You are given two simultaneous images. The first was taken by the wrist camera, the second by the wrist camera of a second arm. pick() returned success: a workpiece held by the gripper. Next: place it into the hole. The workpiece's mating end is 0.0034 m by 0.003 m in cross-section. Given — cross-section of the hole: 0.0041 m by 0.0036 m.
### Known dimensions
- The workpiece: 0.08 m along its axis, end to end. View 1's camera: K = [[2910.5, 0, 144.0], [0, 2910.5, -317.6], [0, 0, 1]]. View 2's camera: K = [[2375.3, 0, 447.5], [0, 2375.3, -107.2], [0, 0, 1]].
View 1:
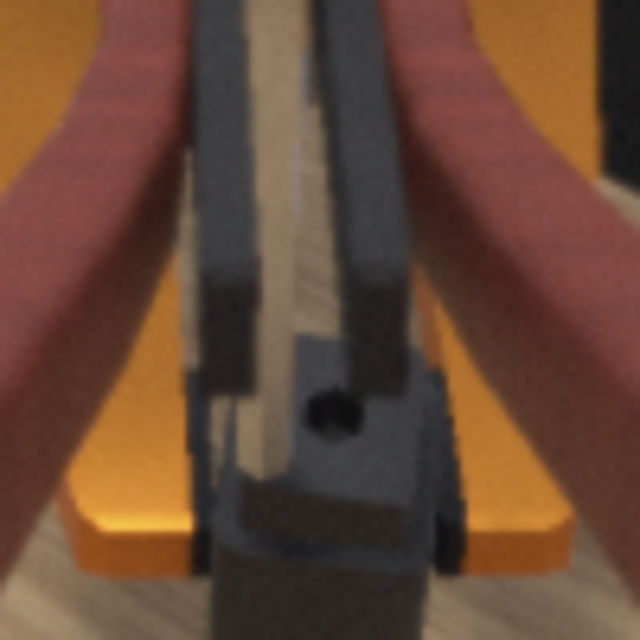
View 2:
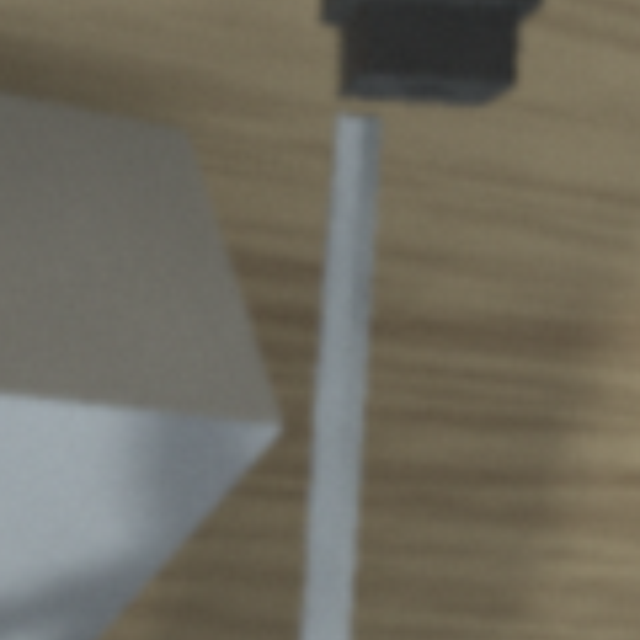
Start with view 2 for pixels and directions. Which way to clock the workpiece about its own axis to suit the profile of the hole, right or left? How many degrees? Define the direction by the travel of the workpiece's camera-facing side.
Hard to tell from this view: somewhere between 15 deg left and 15 deg right. A closer look or another angle would help.
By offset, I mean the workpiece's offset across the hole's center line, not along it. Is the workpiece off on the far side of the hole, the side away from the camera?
Yes
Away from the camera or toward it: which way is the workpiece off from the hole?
away
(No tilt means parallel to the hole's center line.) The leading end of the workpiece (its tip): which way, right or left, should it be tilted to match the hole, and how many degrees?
Left, 2°
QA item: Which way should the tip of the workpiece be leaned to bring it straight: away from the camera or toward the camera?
The tip should be leaned 8° away from the camera.
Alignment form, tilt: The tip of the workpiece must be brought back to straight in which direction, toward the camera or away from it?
The tip must be brought back 8° away from the camera.
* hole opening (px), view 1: [334, 414]
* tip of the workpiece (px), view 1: [264, 455]
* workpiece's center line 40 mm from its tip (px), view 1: [270, 108]
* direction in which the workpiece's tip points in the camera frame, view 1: [0.02, 0.63, 0.78]
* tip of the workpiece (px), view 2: [358, 113]
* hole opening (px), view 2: [425, 91]
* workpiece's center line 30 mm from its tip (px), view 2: [329, 562]
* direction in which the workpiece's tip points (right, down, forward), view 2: [0.06, -0.99, 0.10]
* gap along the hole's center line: 1.2 mm
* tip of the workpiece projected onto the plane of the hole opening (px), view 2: [359, 96]
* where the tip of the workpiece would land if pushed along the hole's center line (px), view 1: [263, 466]
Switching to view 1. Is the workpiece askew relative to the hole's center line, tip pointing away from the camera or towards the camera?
away
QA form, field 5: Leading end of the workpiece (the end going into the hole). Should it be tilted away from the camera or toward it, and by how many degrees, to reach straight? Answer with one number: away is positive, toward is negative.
-8°
